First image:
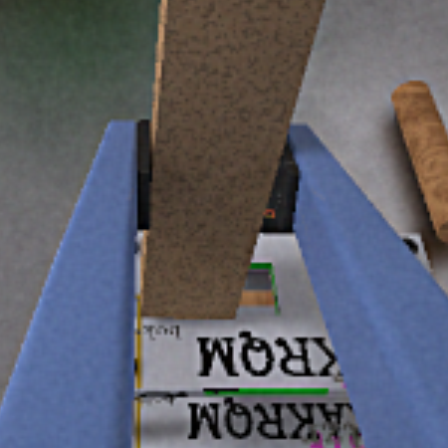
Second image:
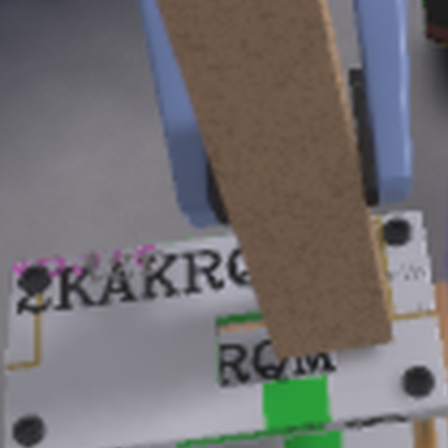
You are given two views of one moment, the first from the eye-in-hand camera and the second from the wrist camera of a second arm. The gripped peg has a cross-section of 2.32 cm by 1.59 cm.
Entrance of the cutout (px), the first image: [230, 287]
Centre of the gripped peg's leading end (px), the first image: [186, 291]
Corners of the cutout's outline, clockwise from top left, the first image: [184, 261], [272, 262], [279, 315], [186, 315]
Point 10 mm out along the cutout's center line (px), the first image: [235, 266]
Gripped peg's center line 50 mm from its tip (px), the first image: [210, 152]
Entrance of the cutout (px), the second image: [275, 345]
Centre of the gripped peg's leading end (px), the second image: [331, 315]
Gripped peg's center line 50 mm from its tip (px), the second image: [293, 174]
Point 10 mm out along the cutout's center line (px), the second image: [269, 319]
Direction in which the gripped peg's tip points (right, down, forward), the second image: [0.14, 0.64, 0.75]
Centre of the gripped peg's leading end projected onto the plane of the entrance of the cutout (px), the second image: [333, 323]
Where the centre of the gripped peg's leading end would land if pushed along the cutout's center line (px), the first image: [185, 298]
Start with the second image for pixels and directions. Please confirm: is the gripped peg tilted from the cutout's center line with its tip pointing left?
No
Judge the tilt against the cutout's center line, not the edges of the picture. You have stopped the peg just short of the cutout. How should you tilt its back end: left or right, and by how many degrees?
Right, 2.4°
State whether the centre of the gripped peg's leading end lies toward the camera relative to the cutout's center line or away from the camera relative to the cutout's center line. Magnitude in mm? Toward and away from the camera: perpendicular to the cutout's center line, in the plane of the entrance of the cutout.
Away, 1.8 mm
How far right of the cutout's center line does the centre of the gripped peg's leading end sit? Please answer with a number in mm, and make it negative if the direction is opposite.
+12.2
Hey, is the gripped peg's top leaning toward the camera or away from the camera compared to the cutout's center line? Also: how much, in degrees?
Toward, 0.6°
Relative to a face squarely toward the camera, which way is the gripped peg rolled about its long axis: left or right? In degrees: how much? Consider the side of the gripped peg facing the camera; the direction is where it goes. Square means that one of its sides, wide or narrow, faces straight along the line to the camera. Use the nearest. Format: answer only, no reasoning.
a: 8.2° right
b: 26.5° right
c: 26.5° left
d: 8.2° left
d
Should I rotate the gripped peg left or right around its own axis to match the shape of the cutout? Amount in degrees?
0.0°
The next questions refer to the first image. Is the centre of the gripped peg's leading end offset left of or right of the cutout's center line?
Left
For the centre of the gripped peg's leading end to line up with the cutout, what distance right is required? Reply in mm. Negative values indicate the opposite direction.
+11.1
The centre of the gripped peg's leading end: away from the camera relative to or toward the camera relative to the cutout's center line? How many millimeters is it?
Toward, 5.3 mm
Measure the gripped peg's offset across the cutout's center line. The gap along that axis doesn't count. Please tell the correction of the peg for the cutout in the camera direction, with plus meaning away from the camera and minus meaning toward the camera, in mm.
+5.3 mm
